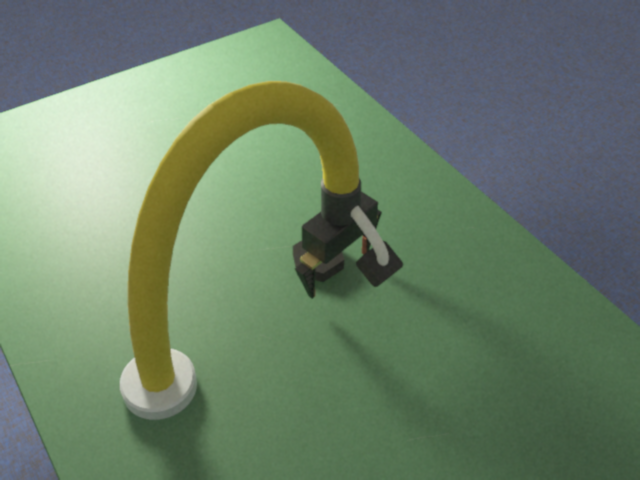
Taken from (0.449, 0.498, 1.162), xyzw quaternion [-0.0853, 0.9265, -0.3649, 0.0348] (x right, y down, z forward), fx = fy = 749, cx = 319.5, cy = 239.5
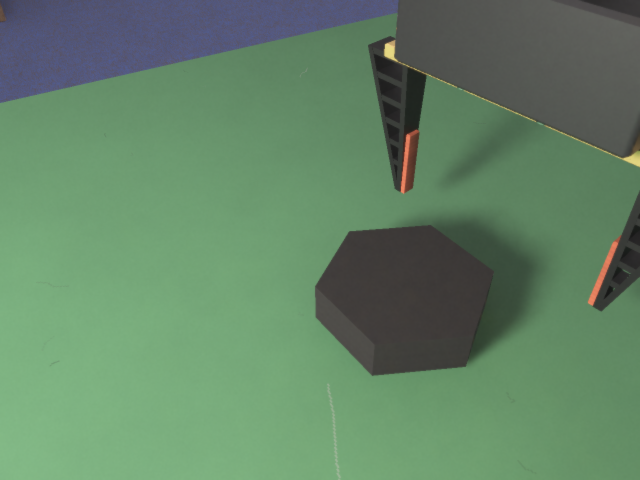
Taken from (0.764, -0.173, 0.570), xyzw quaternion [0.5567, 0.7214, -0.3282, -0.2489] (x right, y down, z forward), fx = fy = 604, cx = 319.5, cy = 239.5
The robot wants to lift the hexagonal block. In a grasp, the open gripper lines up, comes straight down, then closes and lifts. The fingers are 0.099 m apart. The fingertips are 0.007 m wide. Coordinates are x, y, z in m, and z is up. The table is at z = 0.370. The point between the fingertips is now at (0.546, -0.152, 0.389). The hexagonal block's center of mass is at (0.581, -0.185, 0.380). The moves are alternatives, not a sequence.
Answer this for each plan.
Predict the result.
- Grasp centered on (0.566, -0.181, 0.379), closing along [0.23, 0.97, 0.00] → It's held firmly, and lifts cleanly.
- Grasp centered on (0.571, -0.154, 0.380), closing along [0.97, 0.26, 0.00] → It slips out as the fingers close.
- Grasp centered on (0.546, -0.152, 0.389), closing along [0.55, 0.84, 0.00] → The fingers miss it, and close on air.
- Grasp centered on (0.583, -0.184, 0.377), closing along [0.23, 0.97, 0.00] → It's held firmly, and lifts cleanly.
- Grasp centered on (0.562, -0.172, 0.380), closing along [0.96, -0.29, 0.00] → A finger hits the hexagonal block on the way in.
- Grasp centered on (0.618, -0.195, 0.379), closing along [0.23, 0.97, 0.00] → A finger catches its edge, and pushes it aside.
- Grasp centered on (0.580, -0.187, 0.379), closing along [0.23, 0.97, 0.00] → It's held firmly, and lifts cleanly.
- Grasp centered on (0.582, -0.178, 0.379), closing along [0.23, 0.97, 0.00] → It's held firmly, and lifts cleanly.
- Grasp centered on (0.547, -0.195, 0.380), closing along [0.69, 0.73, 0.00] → A finger hits the hexagonal block on the way in.
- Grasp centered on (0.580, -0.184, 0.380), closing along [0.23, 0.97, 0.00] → It's held firmly, and lifts cleanly.
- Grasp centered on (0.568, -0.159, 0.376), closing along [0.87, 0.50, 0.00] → It slips out as the fingers close.
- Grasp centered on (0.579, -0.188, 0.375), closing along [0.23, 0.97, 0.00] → It's held firmly, and lifts cleanly.
